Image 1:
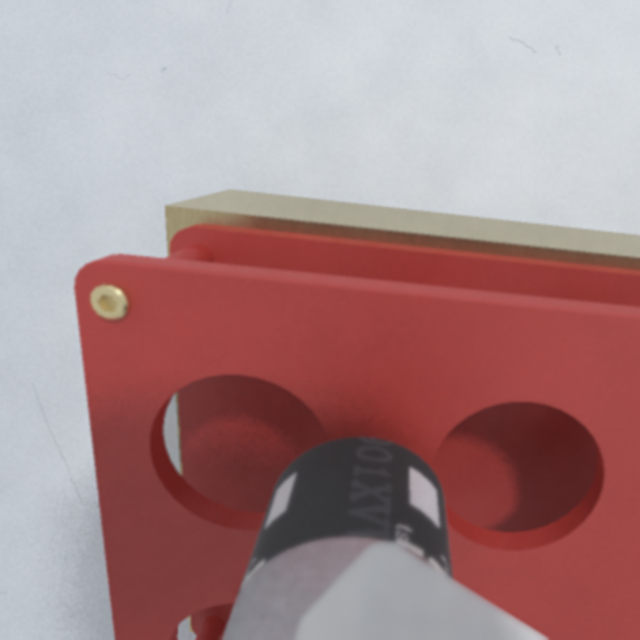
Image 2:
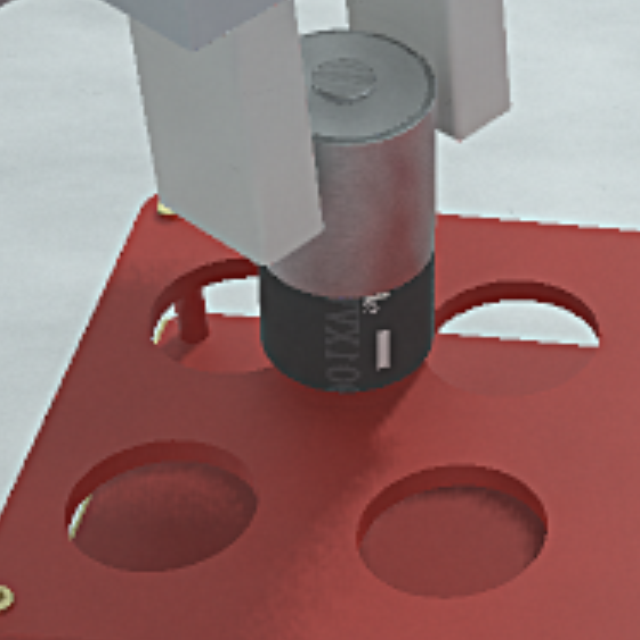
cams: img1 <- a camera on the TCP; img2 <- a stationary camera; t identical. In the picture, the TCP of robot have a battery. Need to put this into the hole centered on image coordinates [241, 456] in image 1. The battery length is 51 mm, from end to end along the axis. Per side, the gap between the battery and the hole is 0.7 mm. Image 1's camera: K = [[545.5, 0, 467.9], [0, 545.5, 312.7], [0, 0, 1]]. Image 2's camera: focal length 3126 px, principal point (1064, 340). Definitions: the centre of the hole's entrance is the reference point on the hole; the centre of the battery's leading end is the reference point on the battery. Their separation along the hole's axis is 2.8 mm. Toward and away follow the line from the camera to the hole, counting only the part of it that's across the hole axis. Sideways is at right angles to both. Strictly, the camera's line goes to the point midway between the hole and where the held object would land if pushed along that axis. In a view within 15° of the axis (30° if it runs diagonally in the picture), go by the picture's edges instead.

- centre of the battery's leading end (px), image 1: (359, 508)
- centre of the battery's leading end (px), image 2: (347, 334)
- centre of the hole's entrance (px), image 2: (239, 314)
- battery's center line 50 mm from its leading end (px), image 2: (343, 84)
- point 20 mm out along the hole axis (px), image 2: (223, 215)
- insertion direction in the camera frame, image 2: [-0.06, 0.74, 0.67]
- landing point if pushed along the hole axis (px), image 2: (349, 348)
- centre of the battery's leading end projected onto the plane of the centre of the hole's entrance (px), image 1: (362, 497)

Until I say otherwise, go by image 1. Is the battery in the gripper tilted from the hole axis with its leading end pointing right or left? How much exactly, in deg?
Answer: left, 5.5°

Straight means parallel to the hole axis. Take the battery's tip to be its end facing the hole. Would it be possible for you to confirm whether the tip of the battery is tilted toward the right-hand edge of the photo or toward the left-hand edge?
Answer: It is tilted toward the left-hand edge.

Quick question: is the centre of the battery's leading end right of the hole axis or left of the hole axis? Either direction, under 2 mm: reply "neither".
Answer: right

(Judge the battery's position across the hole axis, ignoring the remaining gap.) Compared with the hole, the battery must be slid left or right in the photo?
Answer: Left
